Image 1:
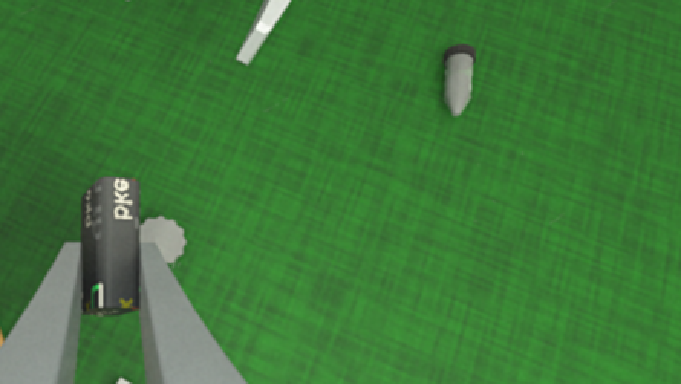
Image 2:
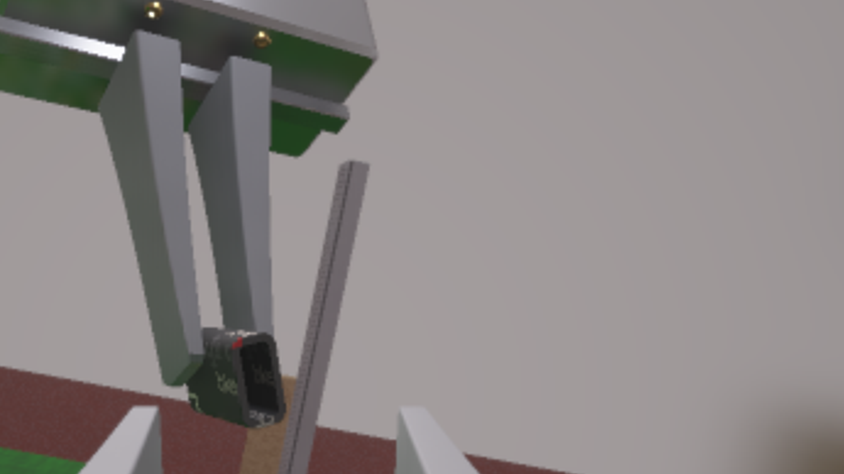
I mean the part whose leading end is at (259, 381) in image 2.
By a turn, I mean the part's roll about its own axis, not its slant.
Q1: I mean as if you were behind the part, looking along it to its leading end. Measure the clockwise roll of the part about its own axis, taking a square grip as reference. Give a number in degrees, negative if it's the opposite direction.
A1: 17

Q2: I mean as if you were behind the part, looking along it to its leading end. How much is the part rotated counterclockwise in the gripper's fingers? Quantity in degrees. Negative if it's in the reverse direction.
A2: -17

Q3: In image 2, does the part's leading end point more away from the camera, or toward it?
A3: toward
